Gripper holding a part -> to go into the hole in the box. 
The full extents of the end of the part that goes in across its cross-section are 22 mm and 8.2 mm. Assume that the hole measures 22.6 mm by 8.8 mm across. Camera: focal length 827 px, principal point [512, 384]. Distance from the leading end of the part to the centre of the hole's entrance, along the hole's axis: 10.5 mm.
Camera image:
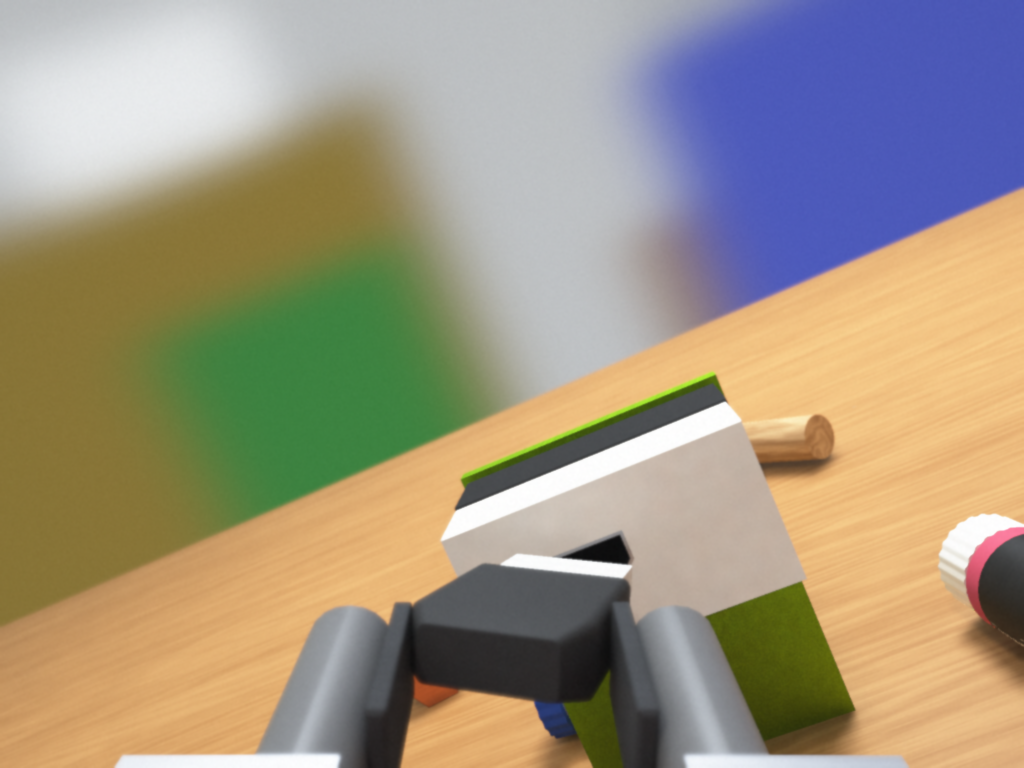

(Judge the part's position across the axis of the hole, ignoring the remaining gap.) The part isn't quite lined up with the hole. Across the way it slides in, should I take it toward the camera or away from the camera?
away

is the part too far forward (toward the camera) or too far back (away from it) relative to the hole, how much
too far forward, 2.8 mm

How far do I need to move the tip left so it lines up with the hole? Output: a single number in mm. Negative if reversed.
-0.5

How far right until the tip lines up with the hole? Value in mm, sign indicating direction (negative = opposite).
0.5

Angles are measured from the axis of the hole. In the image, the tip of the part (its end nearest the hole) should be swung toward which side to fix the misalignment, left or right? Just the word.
left

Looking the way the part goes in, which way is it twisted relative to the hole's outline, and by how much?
Clockwise, 24°

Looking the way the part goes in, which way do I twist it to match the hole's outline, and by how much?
Counterclockwise, 24°

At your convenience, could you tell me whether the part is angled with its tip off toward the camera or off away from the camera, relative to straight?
Away

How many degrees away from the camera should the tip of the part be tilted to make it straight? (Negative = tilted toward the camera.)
-9°

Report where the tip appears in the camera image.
[572, 581]

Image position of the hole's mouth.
[576, 574]

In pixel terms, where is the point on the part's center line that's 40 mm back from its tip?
[508, 641]

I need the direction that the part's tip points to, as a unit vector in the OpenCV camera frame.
[0.30, 0.02, 0.95]

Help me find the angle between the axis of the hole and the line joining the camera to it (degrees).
22°

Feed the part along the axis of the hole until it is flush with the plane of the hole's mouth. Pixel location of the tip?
[574, 560]
